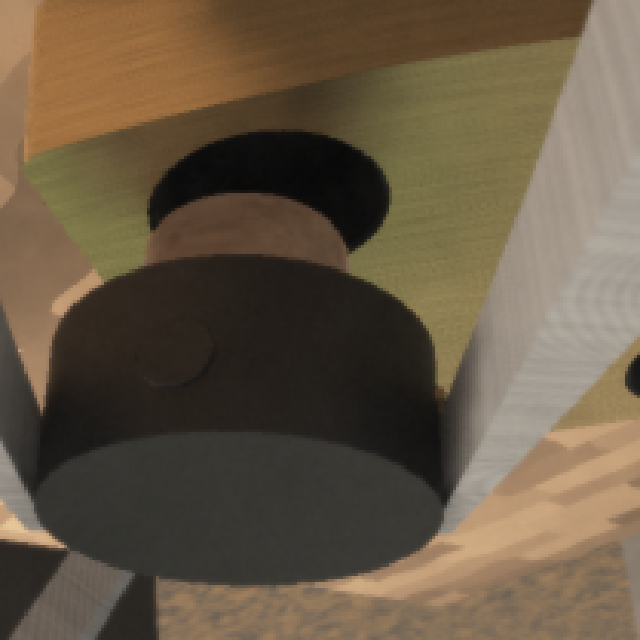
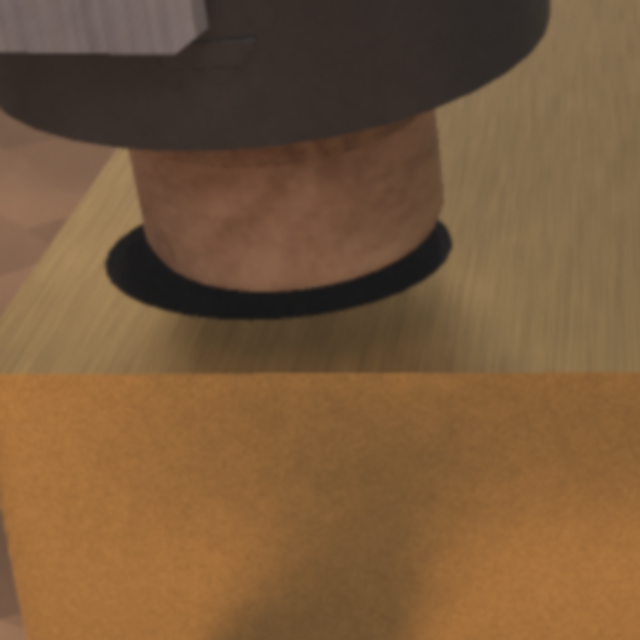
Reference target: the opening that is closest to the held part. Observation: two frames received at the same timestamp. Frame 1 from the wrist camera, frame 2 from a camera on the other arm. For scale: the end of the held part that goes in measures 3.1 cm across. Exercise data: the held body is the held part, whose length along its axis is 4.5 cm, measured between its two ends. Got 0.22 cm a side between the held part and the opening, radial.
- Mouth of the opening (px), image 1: (269, 210)
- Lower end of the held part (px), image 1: (247, 253)
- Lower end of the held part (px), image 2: (297, 221)
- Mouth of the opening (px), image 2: (279, 249)
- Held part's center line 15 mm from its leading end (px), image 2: (276, 85)
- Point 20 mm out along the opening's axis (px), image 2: (262, 65)
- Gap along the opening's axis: 5 mm
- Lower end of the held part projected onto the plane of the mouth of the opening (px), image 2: (301, 266)
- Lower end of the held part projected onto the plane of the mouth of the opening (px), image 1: (244, 227)
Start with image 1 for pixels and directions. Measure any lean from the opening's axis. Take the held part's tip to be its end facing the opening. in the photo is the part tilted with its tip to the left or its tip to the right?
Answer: right
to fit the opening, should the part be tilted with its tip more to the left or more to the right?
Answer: left
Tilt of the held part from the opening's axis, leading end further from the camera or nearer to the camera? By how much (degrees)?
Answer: 1° further
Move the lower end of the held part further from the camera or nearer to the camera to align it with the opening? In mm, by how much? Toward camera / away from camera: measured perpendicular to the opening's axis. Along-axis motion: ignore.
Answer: 4 mm nearer
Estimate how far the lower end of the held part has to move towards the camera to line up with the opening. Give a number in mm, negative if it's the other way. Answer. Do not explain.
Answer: 4
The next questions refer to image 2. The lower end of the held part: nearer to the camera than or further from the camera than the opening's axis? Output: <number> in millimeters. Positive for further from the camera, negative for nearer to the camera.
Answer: -5
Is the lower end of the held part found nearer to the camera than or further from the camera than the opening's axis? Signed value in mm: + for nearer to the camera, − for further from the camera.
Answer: 5
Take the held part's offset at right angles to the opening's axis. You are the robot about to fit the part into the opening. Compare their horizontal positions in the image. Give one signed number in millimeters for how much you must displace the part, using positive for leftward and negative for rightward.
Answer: +2 mm
